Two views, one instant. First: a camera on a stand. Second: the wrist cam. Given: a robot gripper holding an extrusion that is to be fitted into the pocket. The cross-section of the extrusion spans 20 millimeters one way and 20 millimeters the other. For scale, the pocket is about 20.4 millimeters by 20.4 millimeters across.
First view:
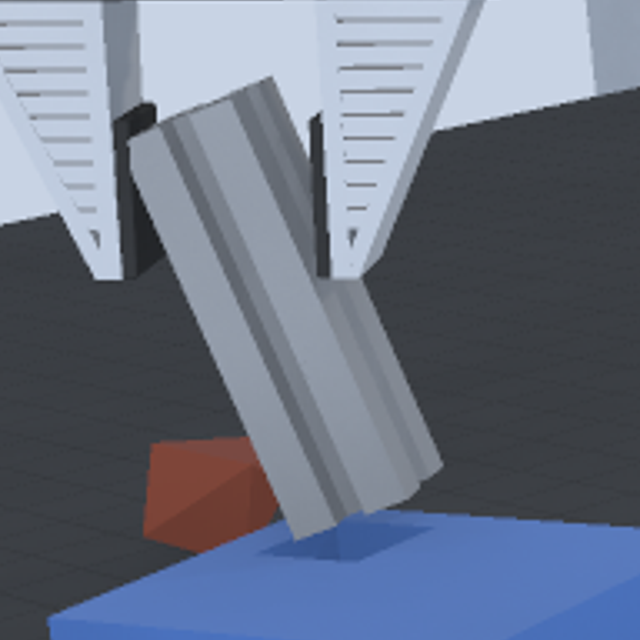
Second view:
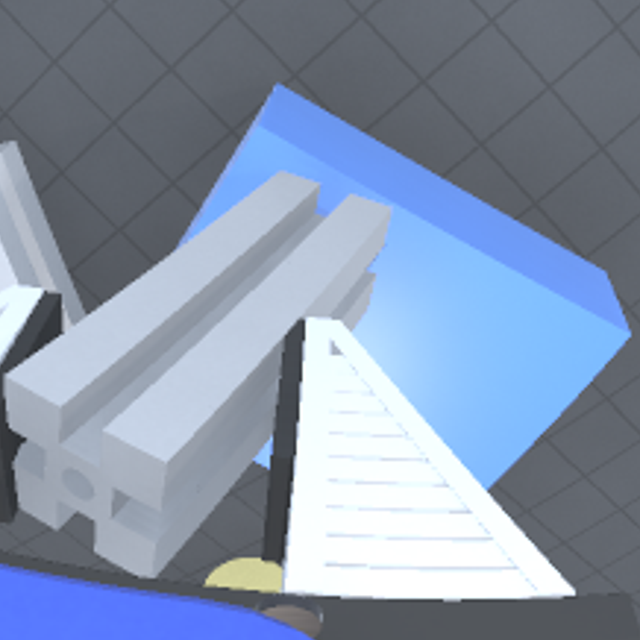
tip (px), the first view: (370, 502)
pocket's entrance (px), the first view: (345, 540)
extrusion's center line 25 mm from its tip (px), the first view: (307, 359)
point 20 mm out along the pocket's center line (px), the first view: (330, 418)
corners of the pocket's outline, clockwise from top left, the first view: (253, 554), (335, 520), (435, 527), (355, 562)
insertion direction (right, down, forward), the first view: [0.09, 0.97, 0.21]
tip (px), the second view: (324, 241)
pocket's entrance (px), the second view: (305, 259)
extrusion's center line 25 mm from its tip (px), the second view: (259, 309)
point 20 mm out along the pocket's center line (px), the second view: (291, 320)
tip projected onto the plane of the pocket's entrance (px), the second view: (326, 229)
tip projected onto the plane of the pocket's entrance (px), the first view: (373, 528)
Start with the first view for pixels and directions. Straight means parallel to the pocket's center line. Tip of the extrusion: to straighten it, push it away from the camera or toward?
Away
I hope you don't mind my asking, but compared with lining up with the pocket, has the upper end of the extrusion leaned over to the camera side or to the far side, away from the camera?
Far side
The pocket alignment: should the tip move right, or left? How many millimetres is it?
left, 4.6 mm
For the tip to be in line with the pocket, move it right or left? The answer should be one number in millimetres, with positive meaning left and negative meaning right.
4.6
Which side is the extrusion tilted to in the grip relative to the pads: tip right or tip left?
right
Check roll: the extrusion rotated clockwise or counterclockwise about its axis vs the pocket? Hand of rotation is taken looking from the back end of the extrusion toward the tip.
counterclockwise
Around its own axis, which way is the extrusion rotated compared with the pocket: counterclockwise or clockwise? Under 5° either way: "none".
counterclockwise
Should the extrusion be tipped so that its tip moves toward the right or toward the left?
Its tip should move toward the left.
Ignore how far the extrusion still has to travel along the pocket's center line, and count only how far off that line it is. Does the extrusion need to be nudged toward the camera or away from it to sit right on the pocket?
Toward it
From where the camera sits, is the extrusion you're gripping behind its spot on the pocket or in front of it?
Behind
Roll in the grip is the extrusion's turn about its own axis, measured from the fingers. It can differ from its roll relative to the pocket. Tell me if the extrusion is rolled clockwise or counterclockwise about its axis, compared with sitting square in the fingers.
clockwise
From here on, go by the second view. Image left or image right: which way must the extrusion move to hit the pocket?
Image left
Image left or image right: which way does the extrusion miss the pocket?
Image right
